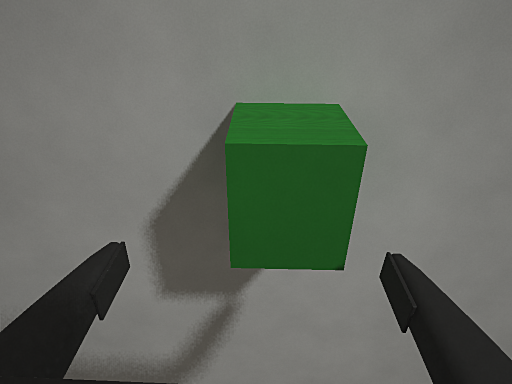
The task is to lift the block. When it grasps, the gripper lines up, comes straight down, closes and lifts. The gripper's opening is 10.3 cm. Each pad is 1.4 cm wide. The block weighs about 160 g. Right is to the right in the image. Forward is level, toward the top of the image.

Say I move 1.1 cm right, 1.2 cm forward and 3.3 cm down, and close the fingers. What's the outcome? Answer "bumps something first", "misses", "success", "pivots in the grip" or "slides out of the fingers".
success

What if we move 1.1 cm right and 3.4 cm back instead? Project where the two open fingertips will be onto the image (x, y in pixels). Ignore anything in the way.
(167, 311) and (392, 320)
